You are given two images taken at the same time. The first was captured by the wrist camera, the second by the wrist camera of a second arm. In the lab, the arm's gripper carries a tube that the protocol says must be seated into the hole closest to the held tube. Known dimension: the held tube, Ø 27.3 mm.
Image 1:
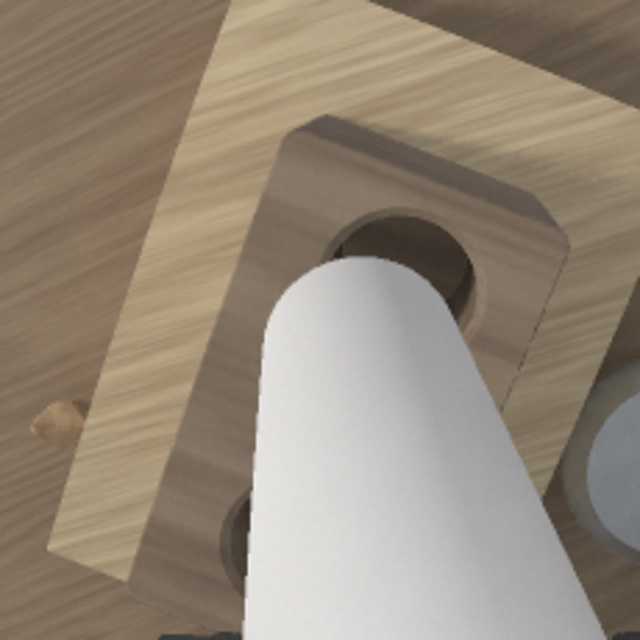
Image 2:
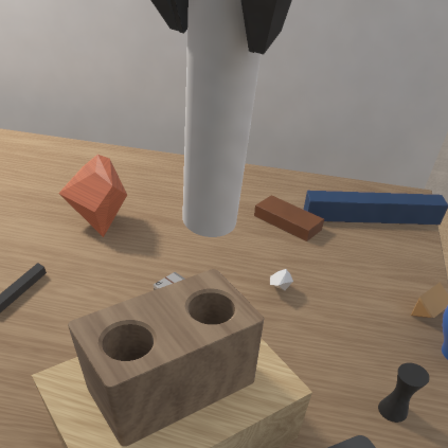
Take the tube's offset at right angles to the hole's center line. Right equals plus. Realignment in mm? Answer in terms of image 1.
4 mm
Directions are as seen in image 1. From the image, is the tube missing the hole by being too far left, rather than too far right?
Yes
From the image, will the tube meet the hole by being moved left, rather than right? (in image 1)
No
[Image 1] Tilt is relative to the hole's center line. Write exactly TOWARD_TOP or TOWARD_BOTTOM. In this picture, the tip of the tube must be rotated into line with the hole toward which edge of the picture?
TOWARD_BOTTOM
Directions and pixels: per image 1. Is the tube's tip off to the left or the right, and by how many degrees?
The left, 6.0°
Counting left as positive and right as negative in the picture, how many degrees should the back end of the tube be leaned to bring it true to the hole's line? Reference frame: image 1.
6.0°
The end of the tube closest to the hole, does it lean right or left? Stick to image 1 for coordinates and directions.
It leans left.
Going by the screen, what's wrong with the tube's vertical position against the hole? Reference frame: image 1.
It's high
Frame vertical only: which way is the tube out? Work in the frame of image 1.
Toward the top
